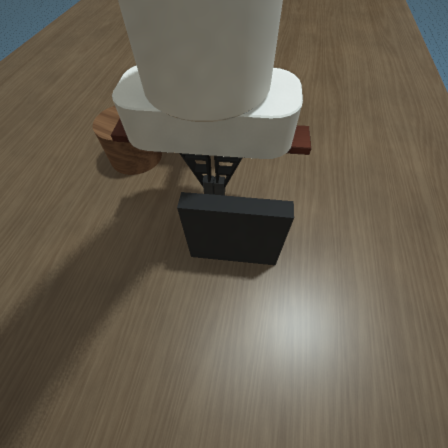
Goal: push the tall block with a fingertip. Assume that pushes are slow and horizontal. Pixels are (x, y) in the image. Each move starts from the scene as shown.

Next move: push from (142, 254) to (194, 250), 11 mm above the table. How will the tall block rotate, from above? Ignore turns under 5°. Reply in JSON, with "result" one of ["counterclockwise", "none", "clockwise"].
{"result": "none"}

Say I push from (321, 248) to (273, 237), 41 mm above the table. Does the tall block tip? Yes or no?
No

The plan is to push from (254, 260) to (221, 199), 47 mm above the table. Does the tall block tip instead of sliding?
Yes
